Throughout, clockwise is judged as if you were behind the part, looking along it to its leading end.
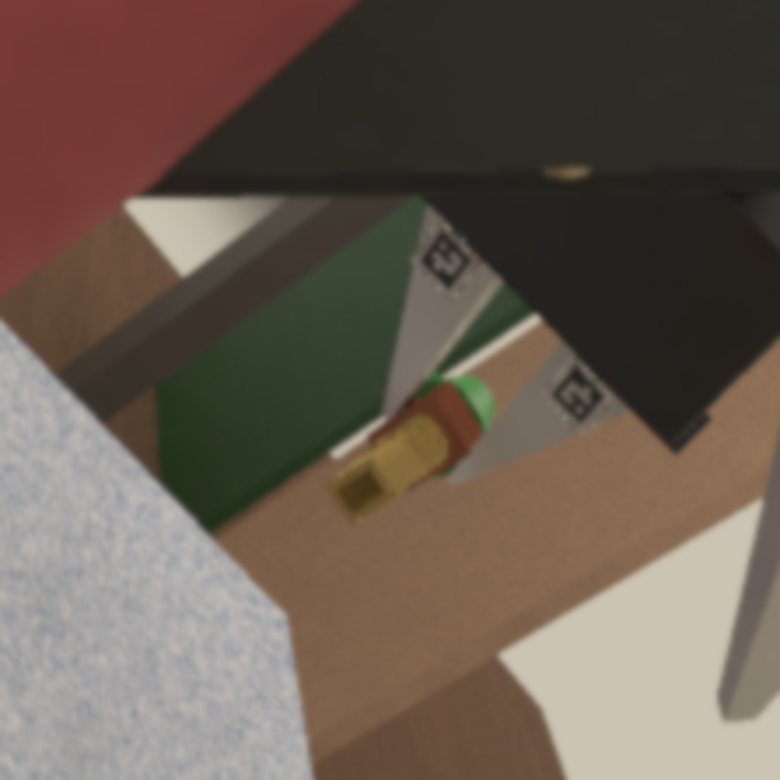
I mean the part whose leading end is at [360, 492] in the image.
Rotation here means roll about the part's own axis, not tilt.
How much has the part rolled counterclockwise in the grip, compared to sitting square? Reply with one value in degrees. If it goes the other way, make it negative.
16
